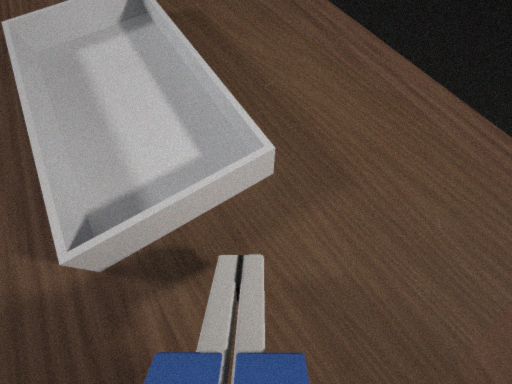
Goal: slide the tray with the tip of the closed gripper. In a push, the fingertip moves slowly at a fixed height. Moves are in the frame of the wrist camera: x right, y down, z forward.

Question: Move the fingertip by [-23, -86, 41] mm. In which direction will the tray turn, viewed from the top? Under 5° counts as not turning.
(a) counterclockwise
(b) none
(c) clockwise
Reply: a

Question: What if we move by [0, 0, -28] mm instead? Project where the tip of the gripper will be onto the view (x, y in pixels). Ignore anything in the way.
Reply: [236, 290]

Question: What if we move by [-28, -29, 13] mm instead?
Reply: [188, 199]

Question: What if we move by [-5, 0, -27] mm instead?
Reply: [220, 289]
